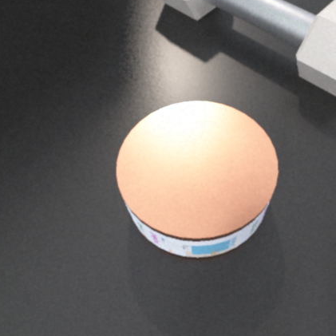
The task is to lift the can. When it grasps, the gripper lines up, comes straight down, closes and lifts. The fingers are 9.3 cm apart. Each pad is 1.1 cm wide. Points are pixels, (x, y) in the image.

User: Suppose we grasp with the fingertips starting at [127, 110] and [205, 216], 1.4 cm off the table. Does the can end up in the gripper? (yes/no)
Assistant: no
